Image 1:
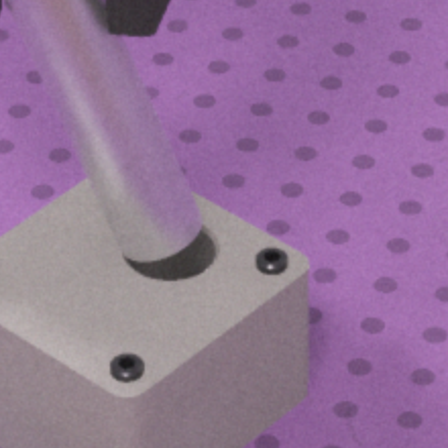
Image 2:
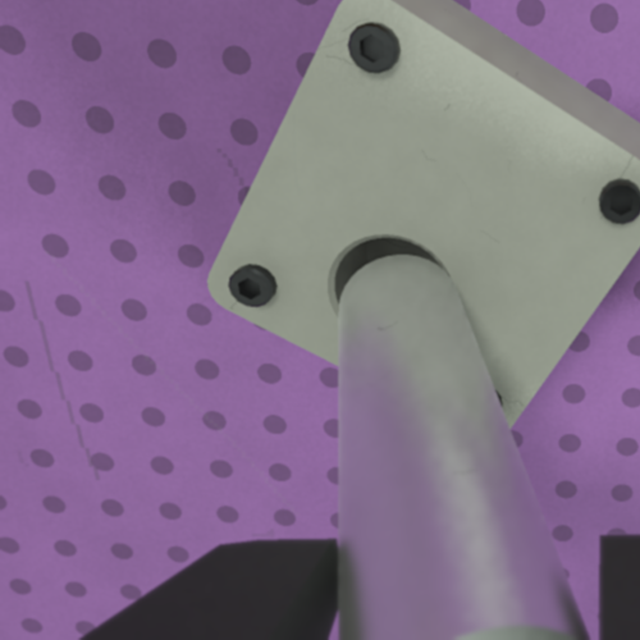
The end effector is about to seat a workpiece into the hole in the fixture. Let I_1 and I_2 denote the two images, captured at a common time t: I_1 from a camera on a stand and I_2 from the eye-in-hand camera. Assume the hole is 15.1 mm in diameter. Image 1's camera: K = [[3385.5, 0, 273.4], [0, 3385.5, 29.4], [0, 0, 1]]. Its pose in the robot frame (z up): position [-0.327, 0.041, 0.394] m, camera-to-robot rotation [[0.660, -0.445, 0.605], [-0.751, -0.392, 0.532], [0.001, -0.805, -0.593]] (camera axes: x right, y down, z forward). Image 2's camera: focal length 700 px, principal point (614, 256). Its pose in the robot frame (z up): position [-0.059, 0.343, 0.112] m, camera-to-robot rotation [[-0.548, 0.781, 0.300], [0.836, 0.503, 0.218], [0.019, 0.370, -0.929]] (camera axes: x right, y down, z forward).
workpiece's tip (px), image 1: (161, 232)
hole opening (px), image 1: (170, 248)
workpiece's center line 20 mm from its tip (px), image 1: (119, 140)
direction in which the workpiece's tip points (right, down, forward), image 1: [0.32, 0.78, 0.53]
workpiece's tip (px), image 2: (400, 309)
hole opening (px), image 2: (391, 293)
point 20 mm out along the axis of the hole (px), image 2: (338, 374)
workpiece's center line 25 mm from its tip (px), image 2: (420, 414)
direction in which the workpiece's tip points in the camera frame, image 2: [-0.34, -0.34, 0.87]
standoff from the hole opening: 2.5 mm
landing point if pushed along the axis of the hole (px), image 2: (405, 300)
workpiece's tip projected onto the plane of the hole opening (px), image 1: (161, 244)
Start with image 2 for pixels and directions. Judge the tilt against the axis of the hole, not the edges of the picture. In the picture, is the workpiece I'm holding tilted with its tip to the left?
Yes
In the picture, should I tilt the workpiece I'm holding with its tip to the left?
No
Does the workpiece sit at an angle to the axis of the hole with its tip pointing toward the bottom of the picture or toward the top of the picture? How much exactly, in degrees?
0°
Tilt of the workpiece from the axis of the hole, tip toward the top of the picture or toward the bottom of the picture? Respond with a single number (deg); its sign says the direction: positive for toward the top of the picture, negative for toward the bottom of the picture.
0
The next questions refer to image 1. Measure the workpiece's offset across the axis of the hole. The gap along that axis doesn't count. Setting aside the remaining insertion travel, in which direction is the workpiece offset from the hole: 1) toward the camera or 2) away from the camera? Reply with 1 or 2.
2
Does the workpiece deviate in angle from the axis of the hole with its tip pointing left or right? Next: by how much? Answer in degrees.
19° right
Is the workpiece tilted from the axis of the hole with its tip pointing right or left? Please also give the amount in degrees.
19° right
